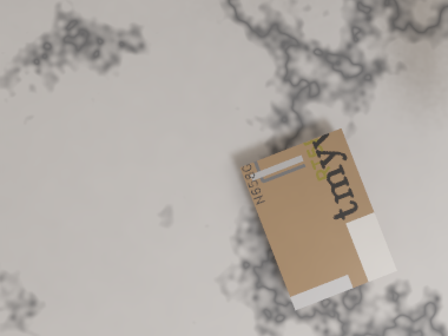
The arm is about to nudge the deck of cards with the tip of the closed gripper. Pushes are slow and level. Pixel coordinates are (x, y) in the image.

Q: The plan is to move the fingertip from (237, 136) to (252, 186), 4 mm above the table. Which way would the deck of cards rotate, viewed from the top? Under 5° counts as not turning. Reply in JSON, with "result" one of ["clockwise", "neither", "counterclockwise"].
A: {"result": "counterclockwise"}
